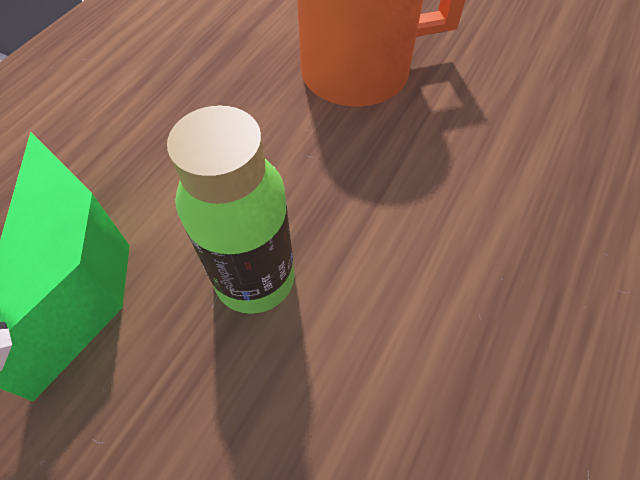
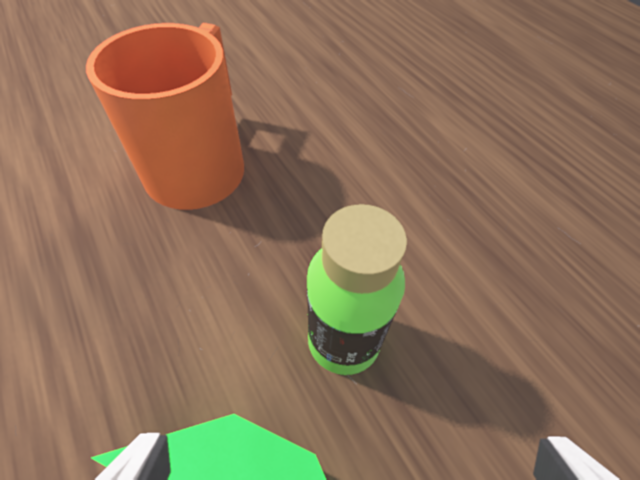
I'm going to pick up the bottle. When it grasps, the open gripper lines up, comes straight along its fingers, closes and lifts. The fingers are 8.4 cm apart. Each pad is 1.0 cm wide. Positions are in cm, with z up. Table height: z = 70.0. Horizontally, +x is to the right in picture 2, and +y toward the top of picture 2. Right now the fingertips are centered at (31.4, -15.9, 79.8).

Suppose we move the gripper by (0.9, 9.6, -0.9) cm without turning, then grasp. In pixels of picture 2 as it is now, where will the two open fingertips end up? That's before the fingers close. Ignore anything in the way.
(254, 172) and (472, 176)

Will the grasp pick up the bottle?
No
